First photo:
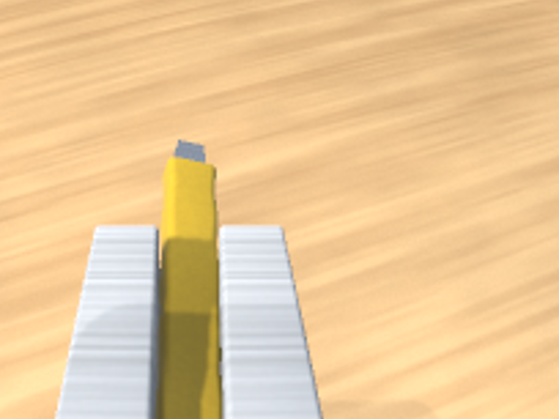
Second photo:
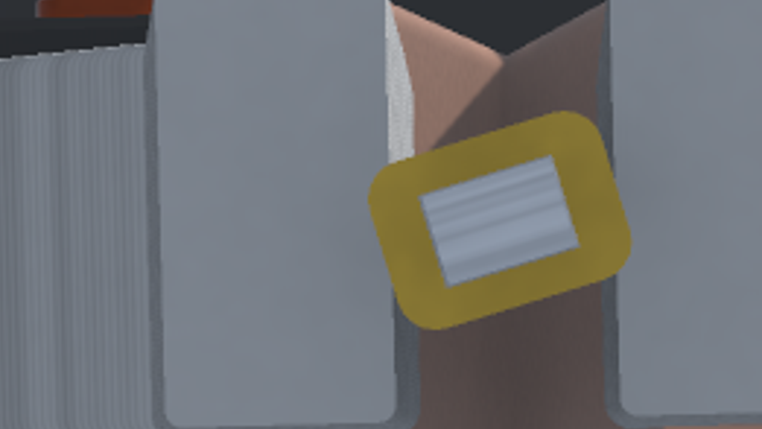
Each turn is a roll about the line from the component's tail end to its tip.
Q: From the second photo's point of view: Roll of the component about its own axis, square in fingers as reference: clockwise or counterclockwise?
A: Counterclockwise
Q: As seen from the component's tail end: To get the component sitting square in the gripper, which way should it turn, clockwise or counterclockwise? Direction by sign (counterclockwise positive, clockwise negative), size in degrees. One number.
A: 16
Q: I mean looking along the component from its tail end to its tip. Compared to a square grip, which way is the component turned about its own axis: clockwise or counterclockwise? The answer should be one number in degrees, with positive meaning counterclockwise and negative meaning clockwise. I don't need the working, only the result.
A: -16
